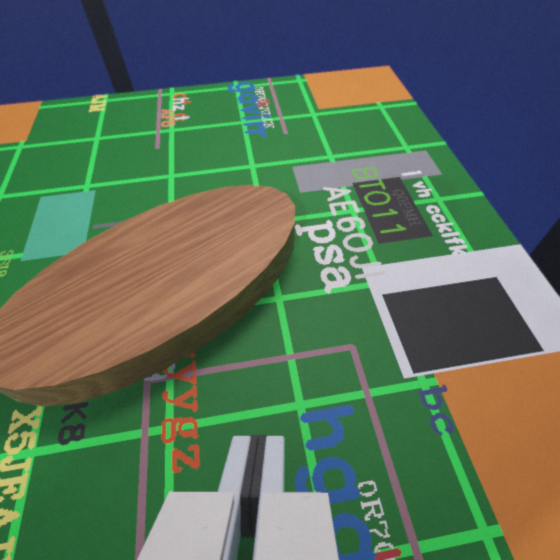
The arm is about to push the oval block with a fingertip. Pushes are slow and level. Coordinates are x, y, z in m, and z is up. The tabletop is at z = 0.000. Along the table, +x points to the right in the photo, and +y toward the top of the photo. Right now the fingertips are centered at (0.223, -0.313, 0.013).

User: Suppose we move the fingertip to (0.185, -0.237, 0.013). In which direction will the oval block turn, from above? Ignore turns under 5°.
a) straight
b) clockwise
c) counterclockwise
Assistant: c

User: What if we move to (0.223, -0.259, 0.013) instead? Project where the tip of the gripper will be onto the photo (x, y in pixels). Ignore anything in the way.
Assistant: (263, 314)

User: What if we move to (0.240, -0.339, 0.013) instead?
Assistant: (312, 543)

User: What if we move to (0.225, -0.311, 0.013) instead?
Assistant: (264, 442)
